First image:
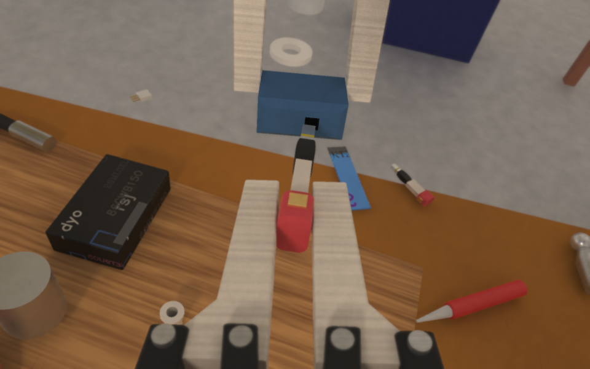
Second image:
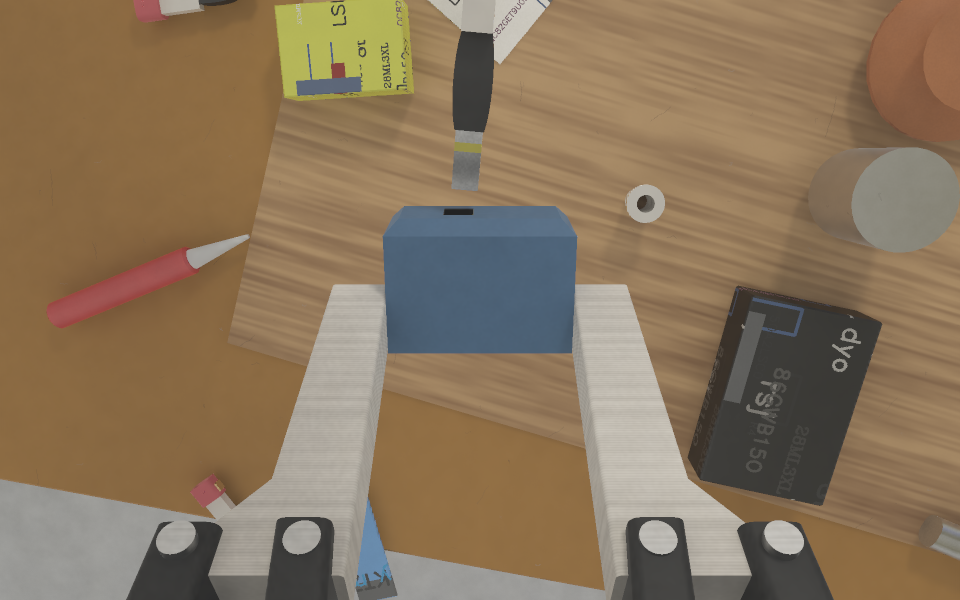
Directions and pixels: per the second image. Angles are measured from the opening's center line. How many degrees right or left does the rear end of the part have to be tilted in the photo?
5° left.
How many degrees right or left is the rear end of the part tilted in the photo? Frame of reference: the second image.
5° right.
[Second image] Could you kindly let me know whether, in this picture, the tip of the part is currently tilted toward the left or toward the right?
The tip is tilted toward the left.
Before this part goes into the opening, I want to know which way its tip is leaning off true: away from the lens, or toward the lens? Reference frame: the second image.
Away from the lens
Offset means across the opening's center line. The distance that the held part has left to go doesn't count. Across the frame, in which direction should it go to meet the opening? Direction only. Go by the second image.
left
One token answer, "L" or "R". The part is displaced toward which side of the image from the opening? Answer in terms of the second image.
R
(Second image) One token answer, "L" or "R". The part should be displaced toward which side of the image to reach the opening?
L
